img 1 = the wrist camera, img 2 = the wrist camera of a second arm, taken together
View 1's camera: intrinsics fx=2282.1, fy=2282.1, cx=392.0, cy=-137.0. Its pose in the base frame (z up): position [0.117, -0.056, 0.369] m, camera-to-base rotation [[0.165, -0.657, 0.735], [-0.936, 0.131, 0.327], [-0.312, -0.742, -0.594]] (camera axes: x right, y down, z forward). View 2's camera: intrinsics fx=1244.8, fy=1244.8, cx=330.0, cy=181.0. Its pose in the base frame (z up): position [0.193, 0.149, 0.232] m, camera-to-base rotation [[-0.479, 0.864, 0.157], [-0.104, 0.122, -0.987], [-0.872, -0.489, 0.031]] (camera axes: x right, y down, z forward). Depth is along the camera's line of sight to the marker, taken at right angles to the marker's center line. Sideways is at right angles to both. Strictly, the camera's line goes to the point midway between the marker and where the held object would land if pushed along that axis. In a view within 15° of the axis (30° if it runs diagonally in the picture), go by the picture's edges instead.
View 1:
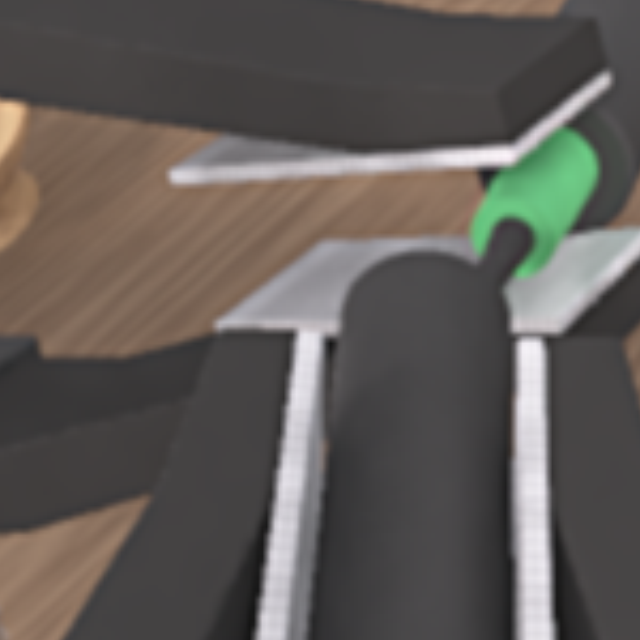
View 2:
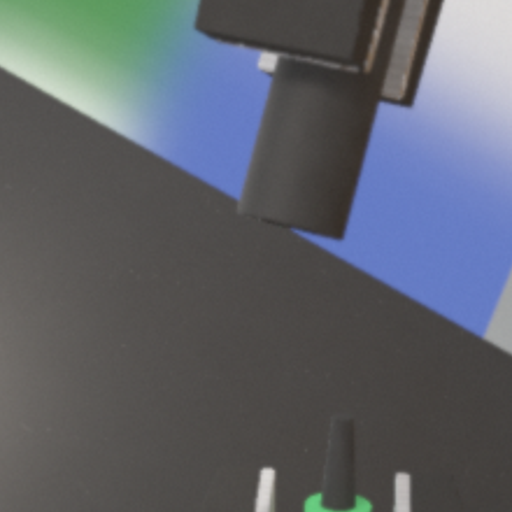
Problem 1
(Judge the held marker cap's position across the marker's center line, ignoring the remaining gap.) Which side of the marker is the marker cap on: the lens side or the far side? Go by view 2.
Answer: the far side

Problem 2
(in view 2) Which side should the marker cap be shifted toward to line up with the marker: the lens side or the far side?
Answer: the lens side

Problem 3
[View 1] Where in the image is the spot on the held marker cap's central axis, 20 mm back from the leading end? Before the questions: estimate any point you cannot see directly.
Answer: (418, 491)

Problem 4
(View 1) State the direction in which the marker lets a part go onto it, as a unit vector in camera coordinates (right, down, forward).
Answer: [0.28, -0.27, 0.92]

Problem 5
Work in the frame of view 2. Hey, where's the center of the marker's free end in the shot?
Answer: (343, 416)

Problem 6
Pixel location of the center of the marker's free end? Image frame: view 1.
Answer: (483, 290)

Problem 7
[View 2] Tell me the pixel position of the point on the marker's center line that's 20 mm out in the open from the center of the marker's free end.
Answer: (352, 250)

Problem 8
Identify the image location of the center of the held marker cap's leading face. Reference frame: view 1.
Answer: (426, 320)

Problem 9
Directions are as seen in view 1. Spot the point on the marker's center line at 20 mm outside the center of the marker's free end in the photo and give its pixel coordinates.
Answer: (420, 402)

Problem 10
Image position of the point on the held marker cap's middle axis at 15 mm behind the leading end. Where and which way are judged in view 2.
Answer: (321, 106)

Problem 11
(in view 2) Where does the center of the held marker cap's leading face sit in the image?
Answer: (289, 227)

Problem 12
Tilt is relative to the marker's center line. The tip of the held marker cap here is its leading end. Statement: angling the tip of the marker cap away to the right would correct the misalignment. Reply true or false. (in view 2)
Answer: true

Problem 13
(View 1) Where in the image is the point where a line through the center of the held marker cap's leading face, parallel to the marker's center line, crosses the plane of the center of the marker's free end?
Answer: (494, 205)

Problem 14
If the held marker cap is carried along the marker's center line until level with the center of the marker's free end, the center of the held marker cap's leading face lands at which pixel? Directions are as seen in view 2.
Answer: (281, 404)

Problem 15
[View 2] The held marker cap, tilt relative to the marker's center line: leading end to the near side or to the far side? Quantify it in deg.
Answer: 11 degrees to the near side

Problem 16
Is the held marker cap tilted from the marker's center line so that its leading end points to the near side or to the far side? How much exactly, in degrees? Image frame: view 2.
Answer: 11 degrees to the near side

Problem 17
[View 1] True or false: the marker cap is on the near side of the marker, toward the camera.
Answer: True

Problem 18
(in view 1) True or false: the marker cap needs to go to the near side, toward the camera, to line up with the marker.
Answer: False
